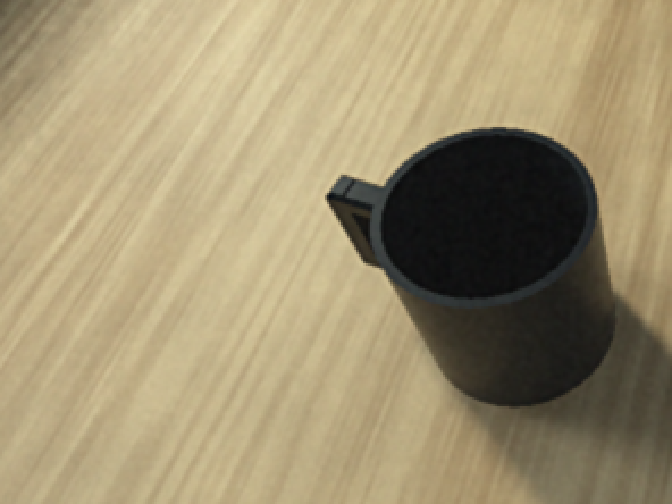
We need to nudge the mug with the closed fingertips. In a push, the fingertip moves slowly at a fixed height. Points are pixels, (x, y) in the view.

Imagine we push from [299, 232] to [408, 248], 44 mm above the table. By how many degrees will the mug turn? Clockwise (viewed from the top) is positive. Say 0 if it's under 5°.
0
